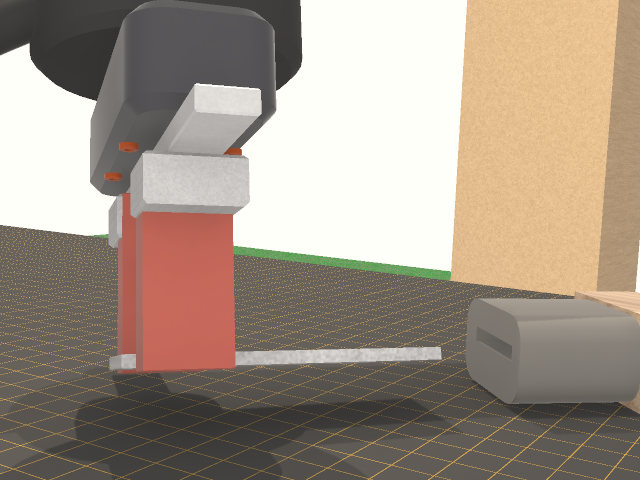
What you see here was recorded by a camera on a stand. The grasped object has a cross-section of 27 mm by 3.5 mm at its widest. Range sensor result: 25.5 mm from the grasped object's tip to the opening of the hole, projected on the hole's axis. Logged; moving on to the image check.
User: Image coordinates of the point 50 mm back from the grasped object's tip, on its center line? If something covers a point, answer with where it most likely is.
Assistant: [256, 359]

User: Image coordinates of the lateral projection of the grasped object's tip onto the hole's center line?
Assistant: [414, 343]

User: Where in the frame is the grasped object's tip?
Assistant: [420, 354]

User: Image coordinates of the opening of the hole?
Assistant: [493, 343]

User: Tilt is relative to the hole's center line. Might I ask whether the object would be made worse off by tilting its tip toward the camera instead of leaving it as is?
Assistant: No

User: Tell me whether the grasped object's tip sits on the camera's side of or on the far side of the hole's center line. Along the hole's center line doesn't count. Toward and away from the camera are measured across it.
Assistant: camera's side

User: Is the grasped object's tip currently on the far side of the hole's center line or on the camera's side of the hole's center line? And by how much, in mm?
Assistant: camera's side, 6.1 mm

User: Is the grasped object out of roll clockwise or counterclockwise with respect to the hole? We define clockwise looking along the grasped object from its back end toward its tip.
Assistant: counterclockwise

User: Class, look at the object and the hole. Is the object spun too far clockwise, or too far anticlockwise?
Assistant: anticlockwise

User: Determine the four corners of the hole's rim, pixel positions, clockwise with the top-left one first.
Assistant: [476, 326], [512, 346], [511, 361], [476, 340]

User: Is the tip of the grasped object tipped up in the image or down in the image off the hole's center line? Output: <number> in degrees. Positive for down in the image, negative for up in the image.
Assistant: -1

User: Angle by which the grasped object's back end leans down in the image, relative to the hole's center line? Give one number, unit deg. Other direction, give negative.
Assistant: 1

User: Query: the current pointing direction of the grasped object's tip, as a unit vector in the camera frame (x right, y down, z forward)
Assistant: [0.94, 0.02, 0.34]
